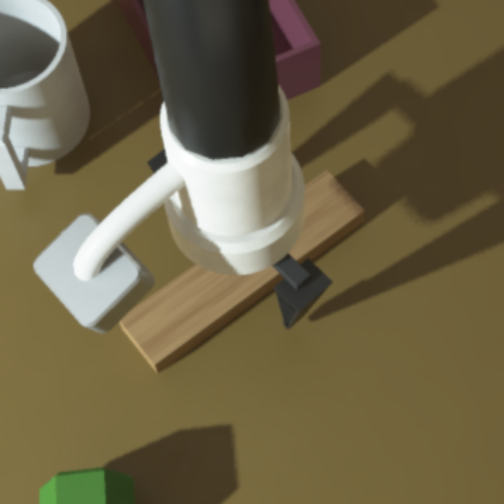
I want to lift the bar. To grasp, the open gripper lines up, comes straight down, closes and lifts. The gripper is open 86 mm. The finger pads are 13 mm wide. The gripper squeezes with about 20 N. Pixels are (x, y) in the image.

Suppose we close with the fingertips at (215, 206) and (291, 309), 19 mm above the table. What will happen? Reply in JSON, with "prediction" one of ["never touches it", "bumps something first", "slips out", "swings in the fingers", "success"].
{"prediction": "never touches it"}
